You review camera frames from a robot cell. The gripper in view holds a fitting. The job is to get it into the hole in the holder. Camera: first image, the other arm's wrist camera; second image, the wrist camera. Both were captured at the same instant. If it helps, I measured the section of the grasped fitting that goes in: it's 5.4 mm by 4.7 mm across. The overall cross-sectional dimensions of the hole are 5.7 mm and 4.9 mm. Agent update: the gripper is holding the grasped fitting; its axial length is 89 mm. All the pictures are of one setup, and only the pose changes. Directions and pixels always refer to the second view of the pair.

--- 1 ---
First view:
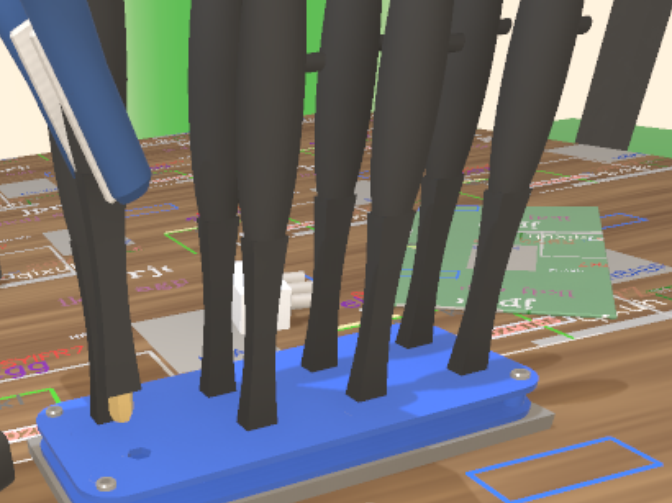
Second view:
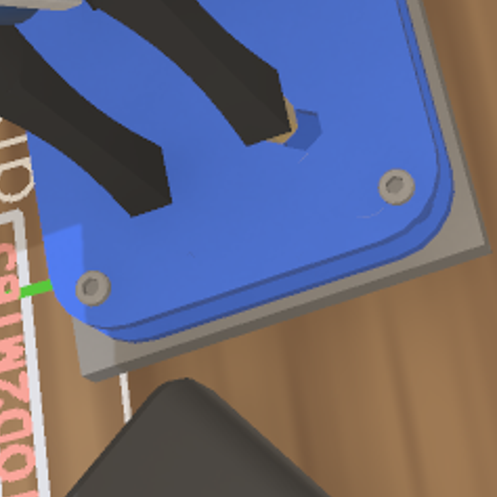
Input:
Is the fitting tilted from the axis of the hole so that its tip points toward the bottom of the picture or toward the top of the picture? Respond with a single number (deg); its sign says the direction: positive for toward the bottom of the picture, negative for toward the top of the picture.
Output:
0

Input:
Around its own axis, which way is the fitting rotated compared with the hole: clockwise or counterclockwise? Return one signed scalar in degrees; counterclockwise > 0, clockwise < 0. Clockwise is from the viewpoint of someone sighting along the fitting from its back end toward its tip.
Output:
0

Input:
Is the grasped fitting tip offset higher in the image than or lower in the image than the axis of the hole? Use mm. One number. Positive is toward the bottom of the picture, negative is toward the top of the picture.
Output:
3.2
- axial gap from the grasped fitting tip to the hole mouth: 9.1 mm

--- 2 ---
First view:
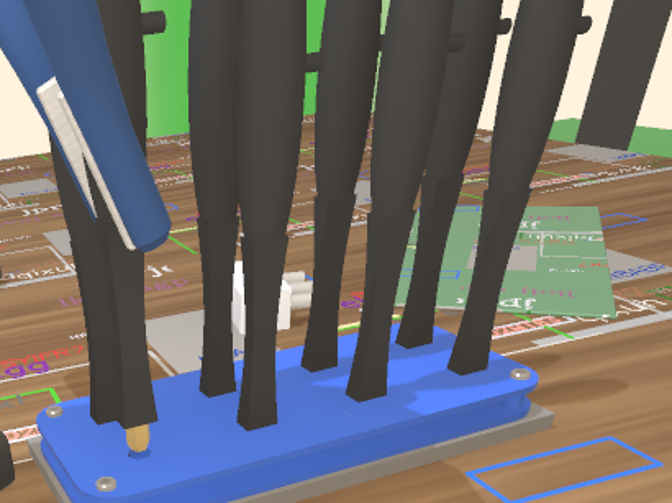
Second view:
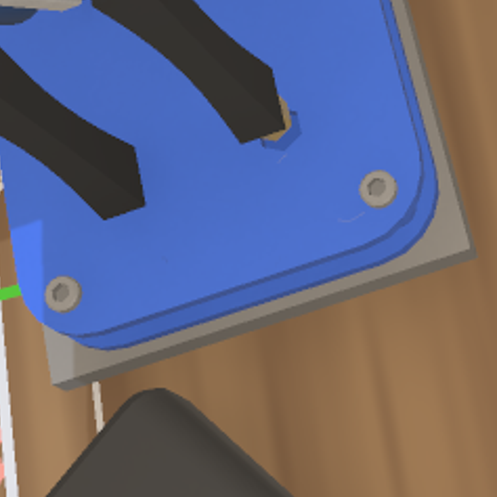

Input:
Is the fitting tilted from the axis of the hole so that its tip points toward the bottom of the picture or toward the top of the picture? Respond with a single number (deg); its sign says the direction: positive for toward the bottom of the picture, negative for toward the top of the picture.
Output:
0

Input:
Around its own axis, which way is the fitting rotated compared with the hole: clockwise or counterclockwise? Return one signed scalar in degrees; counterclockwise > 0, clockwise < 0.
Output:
0

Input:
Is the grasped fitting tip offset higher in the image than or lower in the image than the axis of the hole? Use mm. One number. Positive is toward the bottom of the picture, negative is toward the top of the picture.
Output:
0.0
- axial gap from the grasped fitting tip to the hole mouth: 1.3 mm

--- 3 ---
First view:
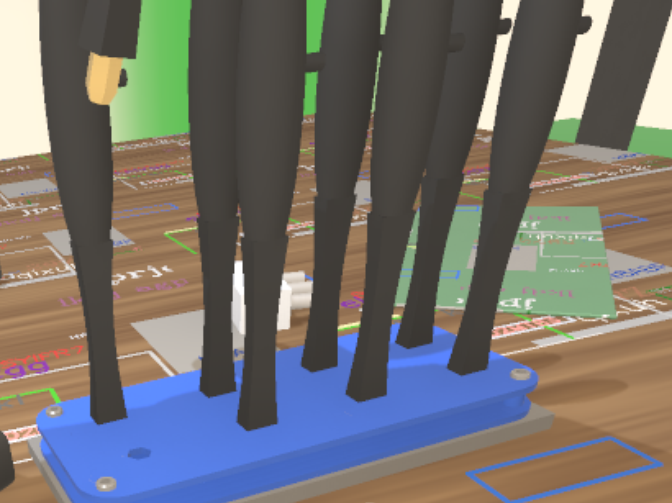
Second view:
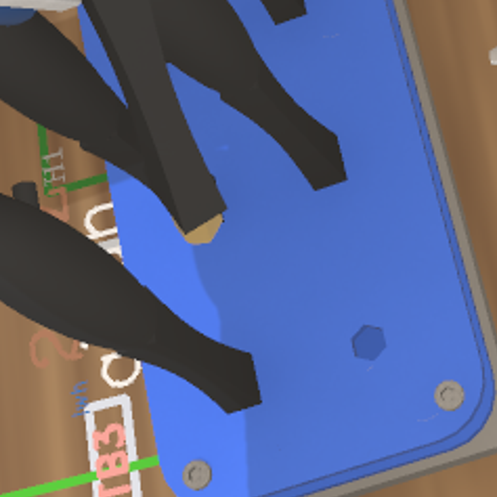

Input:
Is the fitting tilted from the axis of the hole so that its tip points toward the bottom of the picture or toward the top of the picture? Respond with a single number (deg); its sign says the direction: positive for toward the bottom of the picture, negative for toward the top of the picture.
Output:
16

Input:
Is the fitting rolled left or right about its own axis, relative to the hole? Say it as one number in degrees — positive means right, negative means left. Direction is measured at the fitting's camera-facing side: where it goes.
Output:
23

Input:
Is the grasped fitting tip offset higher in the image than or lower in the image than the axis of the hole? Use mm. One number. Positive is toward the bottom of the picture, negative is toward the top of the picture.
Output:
2.3
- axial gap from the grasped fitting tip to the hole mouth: 65.0 mm
